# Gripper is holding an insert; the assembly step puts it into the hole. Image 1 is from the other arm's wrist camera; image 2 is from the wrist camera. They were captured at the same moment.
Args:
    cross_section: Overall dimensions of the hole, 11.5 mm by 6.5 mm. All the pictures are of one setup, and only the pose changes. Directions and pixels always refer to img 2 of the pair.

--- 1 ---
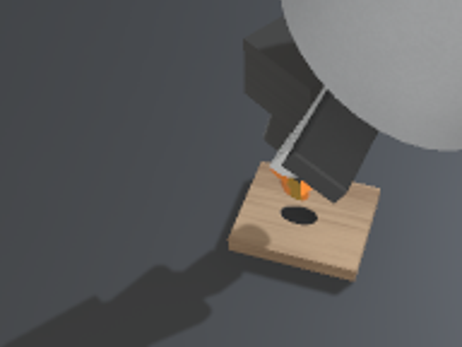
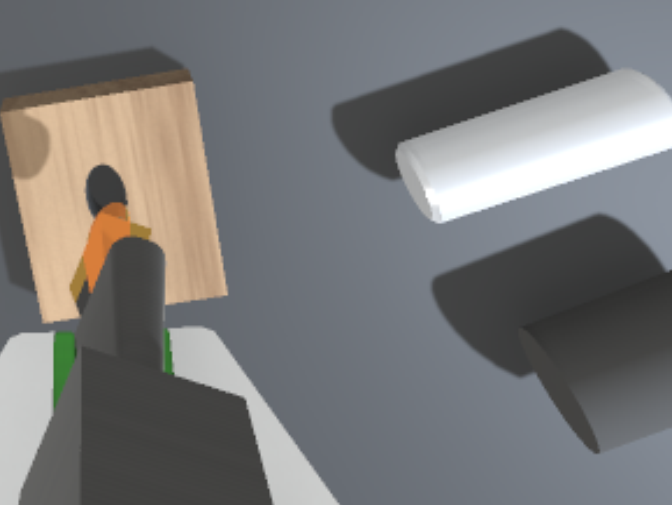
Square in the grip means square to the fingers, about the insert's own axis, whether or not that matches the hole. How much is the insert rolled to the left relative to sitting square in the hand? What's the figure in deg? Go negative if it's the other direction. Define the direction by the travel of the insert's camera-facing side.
-23
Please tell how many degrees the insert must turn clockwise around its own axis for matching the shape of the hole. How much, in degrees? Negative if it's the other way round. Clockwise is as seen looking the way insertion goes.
-30
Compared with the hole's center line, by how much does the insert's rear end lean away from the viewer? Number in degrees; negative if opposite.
+2
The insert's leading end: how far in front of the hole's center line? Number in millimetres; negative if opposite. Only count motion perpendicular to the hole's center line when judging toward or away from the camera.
+2
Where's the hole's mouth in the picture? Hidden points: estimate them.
(106, 196)
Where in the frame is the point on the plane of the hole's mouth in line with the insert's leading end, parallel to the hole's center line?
(106, 188)

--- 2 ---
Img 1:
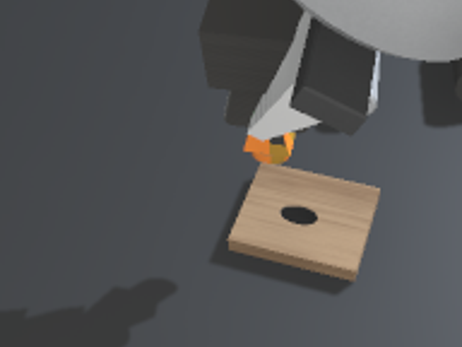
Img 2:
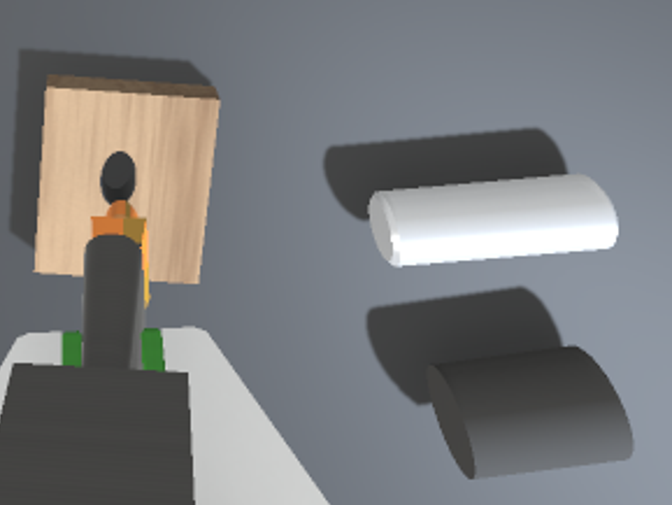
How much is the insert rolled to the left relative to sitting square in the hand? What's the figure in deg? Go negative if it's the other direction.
0
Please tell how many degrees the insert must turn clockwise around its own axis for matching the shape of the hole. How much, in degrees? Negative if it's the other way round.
+7
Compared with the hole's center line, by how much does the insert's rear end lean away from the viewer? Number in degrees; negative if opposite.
-1
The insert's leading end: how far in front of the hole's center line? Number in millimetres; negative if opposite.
+8
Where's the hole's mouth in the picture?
(118, 179)
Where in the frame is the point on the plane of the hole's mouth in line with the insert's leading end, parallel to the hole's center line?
(116, 139)

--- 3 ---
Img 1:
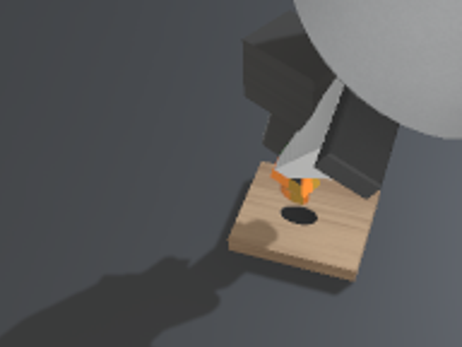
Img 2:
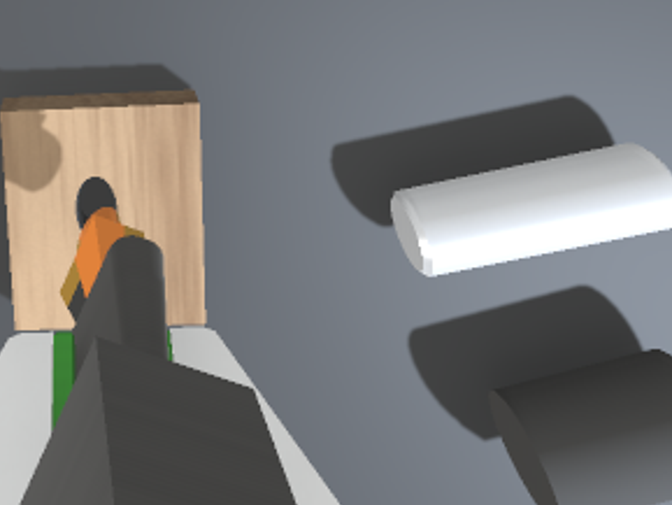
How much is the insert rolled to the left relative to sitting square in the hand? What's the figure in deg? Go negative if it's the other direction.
-25
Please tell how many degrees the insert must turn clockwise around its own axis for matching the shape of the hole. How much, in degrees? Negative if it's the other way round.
-25
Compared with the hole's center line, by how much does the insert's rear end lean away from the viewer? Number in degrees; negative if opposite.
0
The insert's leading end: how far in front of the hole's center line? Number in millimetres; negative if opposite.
+2
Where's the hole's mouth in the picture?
(96, 209)
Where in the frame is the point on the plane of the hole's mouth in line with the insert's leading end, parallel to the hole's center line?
(97, 201)
